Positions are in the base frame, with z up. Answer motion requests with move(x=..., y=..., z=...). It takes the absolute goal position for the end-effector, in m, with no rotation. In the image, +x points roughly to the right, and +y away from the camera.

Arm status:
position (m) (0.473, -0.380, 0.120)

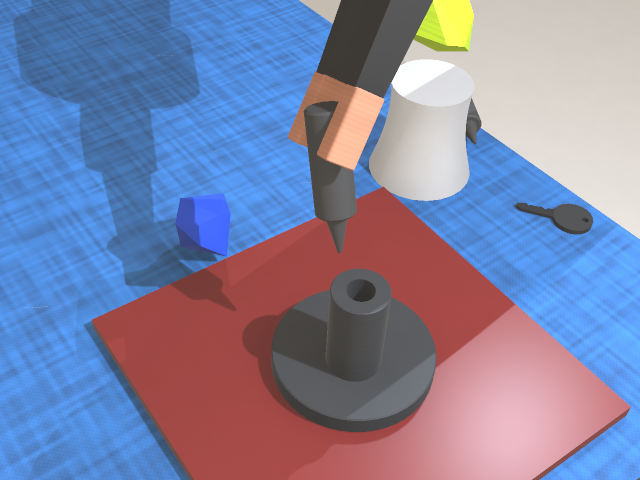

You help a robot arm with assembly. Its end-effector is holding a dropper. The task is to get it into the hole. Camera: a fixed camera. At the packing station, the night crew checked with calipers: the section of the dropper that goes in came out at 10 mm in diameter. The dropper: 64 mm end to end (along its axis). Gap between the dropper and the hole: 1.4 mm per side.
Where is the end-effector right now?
(0.473, -0.380, 0.120)

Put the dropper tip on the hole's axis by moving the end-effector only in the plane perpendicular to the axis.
move(x=0.483, y=-0.391, z=0.120)
